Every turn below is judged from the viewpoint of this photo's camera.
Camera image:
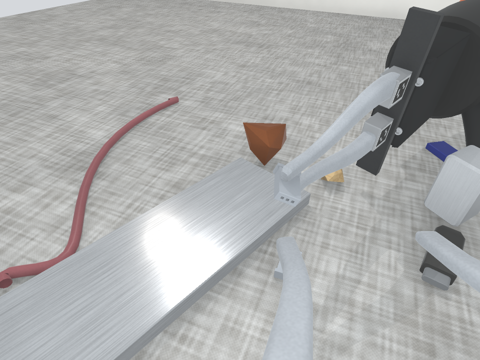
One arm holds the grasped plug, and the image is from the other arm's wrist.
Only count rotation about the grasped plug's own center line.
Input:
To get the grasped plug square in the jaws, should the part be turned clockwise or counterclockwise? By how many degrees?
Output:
22° counterclockwise

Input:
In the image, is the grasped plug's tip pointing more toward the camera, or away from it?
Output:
toward

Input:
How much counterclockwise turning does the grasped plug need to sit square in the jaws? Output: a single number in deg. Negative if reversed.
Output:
22
